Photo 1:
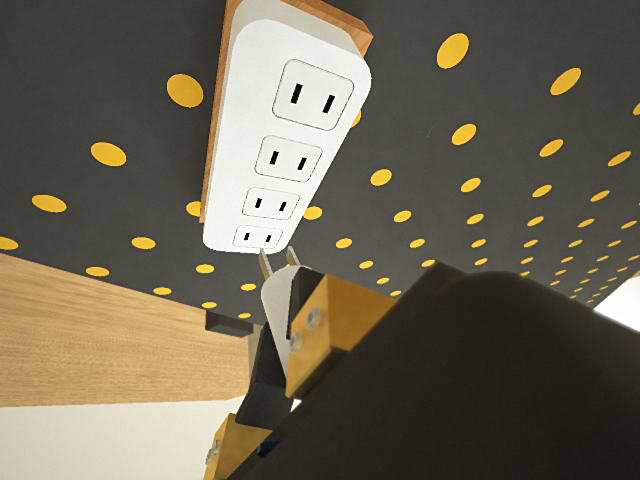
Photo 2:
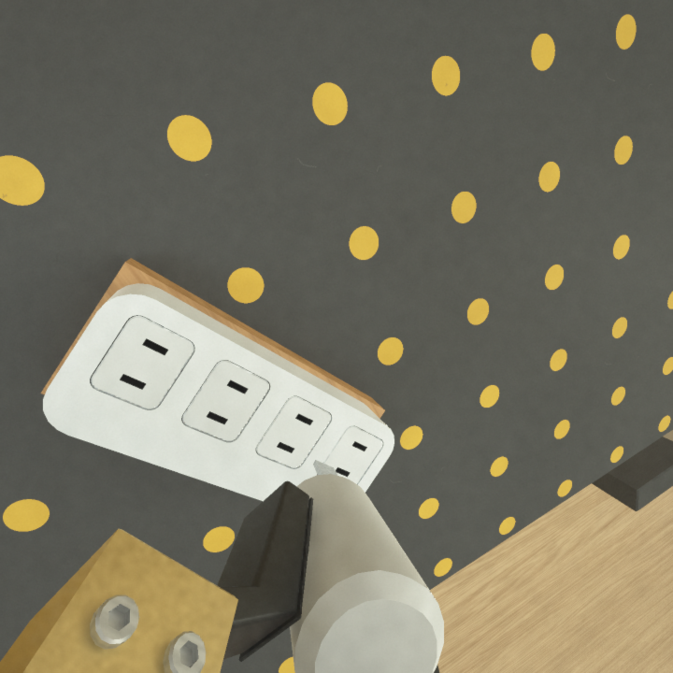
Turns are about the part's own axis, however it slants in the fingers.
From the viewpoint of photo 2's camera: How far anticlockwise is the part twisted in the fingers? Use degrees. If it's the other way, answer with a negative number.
+12.8
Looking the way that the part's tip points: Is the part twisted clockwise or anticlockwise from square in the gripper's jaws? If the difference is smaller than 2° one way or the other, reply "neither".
anticlockwise
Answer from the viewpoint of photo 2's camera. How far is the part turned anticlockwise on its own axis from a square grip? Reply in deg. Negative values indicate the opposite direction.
+12.8
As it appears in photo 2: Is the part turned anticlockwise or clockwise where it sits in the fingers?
anticlockwise
